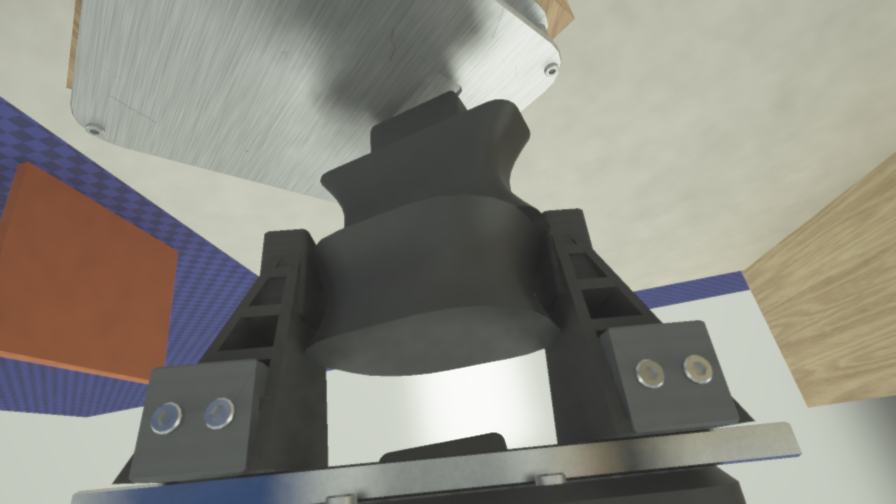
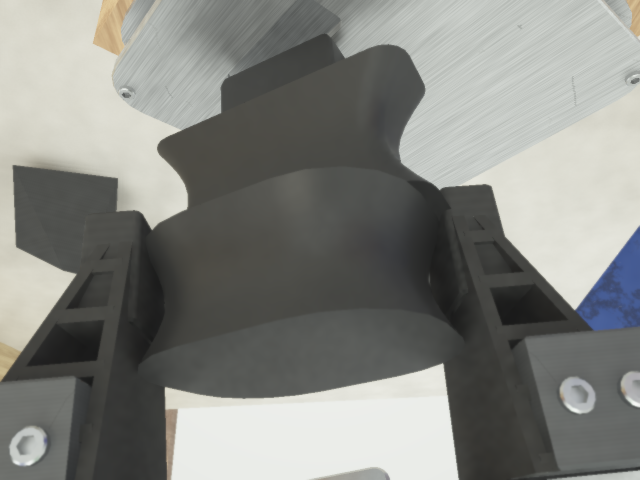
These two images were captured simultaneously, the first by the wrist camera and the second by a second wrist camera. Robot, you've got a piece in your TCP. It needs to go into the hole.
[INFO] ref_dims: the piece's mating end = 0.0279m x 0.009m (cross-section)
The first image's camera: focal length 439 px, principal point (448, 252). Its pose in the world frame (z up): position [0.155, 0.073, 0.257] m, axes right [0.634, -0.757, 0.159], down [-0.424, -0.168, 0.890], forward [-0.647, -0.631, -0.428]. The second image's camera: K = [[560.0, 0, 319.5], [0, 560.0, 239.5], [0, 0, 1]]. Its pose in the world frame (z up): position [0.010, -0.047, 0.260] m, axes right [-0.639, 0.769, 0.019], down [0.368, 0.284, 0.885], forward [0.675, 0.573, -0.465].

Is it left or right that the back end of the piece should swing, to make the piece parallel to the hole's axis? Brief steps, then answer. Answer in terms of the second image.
Leading end at (281, 69)
50 mm back along its center line: (297, 275)
If it were straight, that would be at (278, 275)
The difference has a component of 19.7 px right
At about 5.51 px/mm, that's 19.7 / 5.51 = 3.6 mm
Its back end leans asin(3.6 / 50) = 4° that way, so its leading end points left
Answer: Left
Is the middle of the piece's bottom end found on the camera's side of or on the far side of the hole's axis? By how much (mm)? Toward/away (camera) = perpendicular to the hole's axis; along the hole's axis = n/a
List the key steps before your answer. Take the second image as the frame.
The second image: leading end at (281, 69), hole at (281, 52)
The first image: leading end at (417, 118), hole at (417, 115)
Let g be the gap along the axis, d the offset away from the second image's camera, and s the offset to the right in the second image
s ≈ 0.2 mm
In the second image it looks 3.6 mm out along the axis: 0.69 g + 0.72 d = 3.6
In the first image it looks 0.9 mm out along the axis: 0.73 g - 0.68 d - 0.09 s = 0.9
Solving: g = 3.1 mm, d = 2.0 mm
Answer: 2.0 mm to the far side
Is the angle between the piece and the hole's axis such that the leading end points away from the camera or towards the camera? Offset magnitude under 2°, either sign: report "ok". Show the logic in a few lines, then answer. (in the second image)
If it were straight, the piece would be seen about 45° from end-on
It's seen about 46° from end-on
Its back end leans 46 - 45 = 1° away from the camera, so its leading end points towards the camera
Answer: ok
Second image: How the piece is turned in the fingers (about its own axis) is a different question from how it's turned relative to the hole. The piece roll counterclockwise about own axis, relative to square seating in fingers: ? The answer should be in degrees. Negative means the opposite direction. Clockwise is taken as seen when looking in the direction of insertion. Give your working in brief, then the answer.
Across its leading end, its midline runs from (232, 91) to (335, 45)
Square in the fingers, that would run from (222, 73) to (341, 65)
So it's rolled about 27° counterclockwise
Answer: 27
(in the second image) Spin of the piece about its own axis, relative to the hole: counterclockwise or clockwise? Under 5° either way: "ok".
Clockwise
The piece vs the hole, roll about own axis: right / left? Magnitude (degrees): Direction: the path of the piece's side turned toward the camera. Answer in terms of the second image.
23° right
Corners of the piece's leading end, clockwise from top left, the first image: (370, 127), (452, 89), (466, 109), (387, 144)
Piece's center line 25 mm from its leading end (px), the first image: (423, 191)
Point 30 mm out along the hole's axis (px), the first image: (431, 202)
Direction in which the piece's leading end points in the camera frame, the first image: [-0.09, -0.89, 0.45]
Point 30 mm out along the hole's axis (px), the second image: (279, 163)
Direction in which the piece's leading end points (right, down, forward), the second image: [-0.09, -0.89, 0.45]
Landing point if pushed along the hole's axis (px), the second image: (281, 59)
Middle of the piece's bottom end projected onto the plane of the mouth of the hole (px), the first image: (416, 110)
